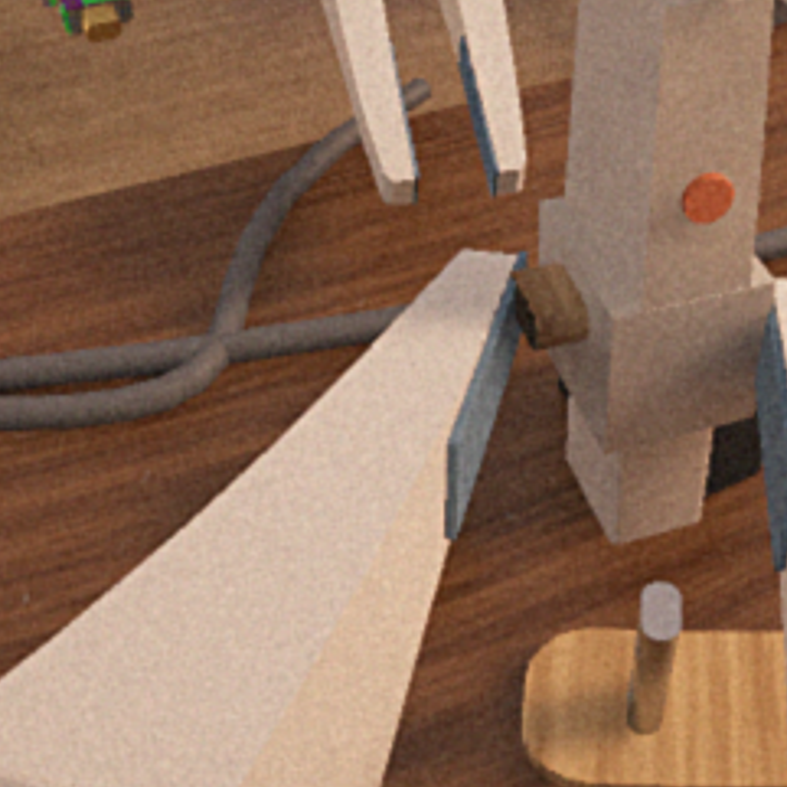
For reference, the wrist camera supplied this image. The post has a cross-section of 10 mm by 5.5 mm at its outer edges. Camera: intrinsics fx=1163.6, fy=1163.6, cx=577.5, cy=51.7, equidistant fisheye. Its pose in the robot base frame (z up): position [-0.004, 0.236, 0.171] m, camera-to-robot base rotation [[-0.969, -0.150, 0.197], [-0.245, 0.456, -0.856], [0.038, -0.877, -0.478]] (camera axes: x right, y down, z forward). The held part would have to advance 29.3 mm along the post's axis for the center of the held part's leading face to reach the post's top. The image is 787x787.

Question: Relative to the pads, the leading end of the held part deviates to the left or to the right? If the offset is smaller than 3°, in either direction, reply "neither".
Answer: neither
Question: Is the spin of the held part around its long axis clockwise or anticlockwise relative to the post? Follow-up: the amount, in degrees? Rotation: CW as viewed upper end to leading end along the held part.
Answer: 23° anticlockwise
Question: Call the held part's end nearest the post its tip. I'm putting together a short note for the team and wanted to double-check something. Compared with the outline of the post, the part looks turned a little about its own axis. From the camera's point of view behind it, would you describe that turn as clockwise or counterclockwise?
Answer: Counterclockwise
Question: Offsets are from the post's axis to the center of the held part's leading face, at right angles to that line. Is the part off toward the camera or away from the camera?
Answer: toward the camera
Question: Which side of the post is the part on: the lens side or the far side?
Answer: the lens side
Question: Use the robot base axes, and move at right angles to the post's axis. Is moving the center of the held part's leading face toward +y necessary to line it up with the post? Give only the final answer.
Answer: No
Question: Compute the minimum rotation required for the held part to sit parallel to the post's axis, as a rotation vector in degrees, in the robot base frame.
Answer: [-3, -1, 0]
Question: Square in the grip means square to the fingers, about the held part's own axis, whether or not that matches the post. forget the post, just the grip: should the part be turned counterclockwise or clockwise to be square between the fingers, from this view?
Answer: clockwise
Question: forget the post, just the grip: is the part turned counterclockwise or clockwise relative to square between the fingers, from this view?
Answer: counterclockwise
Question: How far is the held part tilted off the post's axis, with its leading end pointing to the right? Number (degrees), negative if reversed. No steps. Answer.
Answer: 1
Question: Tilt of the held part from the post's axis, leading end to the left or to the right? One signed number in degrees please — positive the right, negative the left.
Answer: 1
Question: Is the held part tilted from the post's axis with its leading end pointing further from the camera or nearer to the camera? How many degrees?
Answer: 3° nearer
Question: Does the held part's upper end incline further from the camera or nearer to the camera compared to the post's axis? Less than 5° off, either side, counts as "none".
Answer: none
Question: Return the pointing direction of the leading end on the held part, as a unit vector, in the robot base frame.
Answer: [-0.02, 0.05, -1.00]
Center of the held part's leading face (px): [631, 489]
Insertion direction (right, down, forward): [-0.04, 0.88, 0.48]
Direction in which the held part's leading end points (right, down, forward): [-0.03, 0.90, 0.44]
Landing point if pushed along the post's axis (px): [616, 621]
